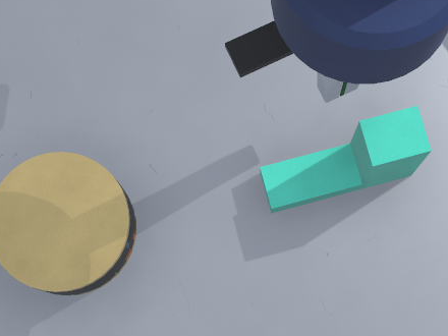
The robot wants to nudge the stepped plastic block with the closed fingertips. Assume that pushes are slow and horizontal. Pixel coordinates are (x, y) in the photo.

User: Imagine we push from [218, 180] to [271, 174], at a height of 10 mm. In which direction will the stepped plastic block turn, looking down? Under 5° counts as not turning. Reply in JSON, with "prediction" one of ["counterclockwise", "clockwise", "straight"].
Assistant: {"prediction": "straight"}

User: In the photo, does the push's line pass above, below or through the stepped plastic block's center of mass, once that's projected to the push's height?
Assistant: Through it

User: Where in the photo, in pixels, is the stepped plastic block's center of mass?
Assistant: [363, 158]

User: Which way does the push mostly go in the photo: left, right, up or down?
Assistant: right
